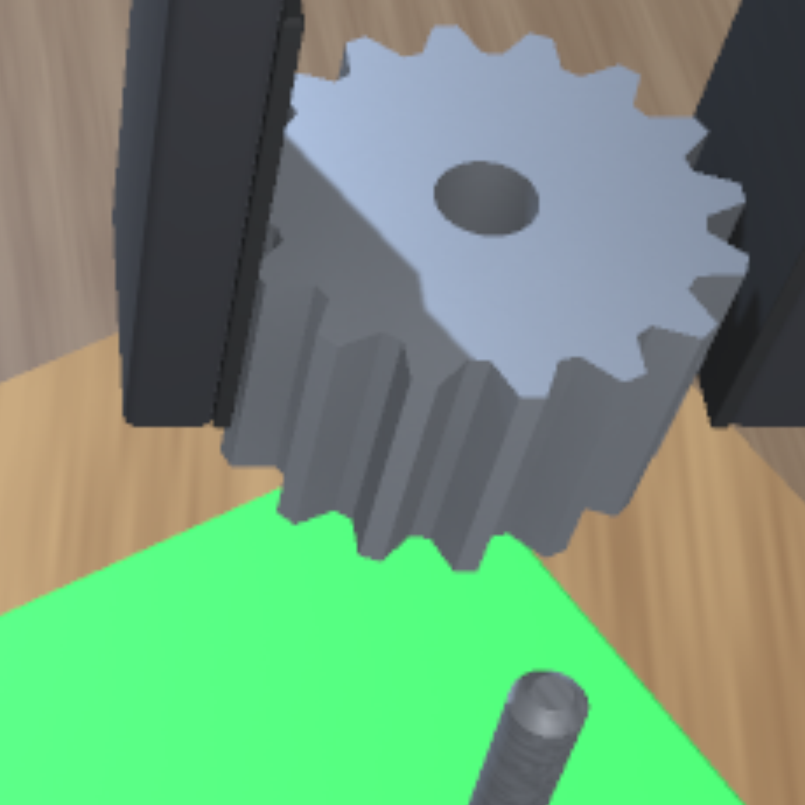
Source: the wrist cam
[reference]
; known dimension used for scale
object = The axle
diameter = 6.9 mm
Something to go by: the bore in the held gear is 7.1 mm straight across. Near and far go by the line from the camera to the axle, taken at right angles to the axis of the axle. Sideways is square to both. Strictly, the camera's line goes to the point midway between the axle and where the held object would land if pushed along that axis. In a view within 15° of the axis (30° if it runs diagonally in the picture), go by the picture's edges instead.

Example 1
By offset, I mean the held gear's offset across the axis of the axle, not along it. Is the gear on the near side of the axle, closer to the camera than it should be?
No

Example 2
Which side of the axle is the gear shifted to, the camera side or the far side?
The far side, 4.2 mm.

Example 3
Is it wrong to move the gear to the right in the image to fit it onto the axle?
No

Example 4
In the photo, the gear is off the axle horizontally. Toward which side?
The left side

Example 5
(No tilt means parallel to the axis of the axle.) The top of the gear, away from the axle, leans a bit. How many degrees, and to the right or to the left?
3° to the right
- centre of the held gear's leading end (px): [428, 384]
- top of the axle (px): [552, 693]
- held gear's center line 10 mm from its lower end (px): [457, 291]
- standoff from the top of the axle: 29.3 mm
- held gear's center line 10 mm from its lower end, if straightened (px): [449, 291]
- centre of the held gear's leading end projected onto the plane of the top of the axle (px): [377, 603]
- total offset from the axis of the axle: 17.2 mm
